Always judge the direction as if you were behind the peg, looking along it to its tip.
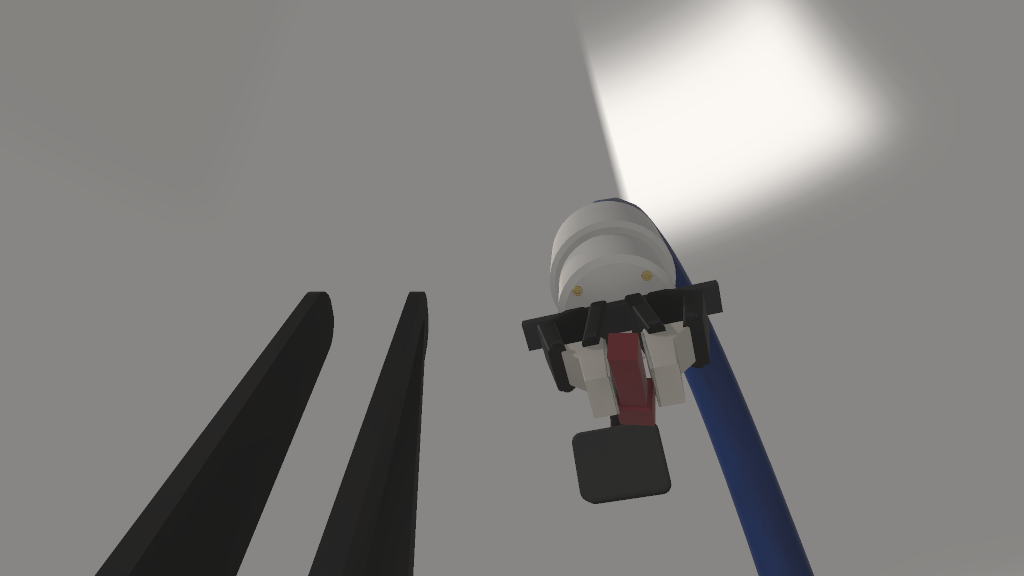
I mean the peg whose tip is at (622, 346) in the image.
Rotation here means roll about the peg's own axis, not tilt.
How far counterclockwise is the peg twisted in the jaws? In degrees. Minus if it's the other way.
+13

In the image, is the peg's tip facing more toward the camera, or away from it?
toward
